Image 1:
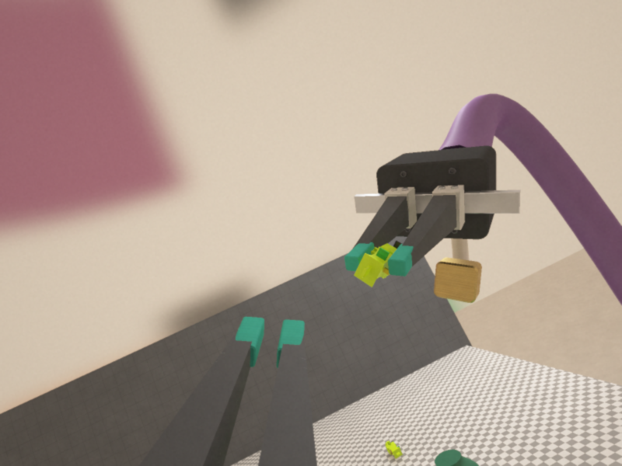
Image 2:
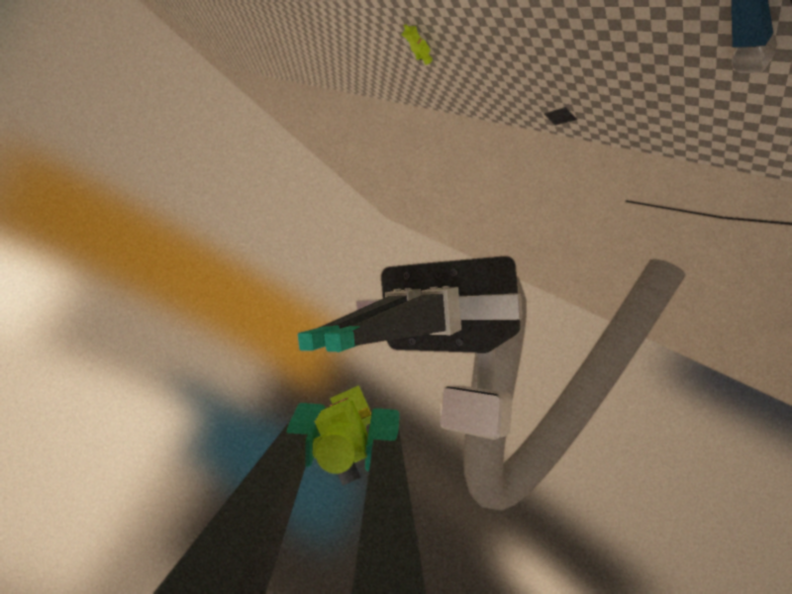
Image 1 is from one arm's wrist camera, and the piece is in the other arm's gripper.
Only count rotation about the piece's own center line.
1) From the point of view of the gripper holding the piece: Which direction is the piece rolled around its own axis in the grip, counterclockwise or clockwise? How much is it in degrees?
28.1° counterclockwise

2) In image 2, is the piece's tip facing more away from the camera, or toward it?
away
